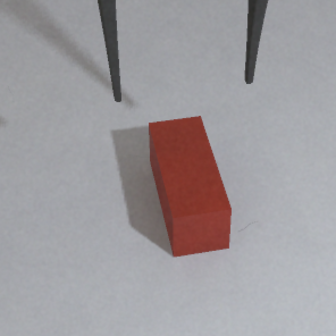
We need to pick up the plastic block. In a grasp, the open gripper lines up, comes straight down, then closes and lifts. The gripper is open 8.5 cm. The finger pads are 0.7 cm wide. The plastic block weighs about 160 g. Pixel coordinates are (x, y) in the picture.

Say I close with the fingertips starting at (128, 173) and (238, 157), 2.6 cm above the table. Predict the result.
It's held firmly, and lifts cleanly.
